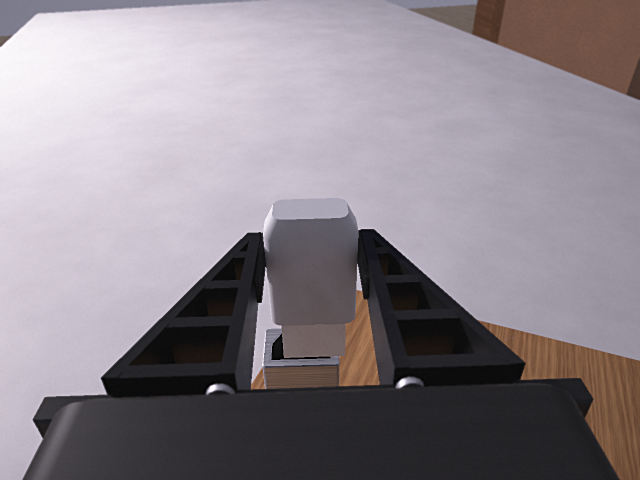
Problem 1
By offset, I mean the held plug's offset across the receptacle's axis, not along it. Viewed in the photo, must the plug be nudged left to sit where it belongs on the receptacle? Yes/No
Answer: Yes
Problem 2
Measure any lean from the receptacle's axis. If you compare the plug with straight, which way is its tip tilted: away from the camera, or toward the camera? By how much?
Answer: Toward the camera, 2 degrees
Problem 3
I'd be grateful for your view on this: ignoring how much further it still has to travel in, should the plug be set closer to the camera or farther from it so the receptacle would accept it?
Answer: farther
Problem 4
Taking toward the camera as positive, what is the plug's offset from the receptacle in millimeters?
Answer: 7.8 mm
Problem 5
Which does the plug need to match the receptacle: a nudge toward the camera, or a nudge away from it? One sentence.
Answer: It needs a nudge away from the camera.
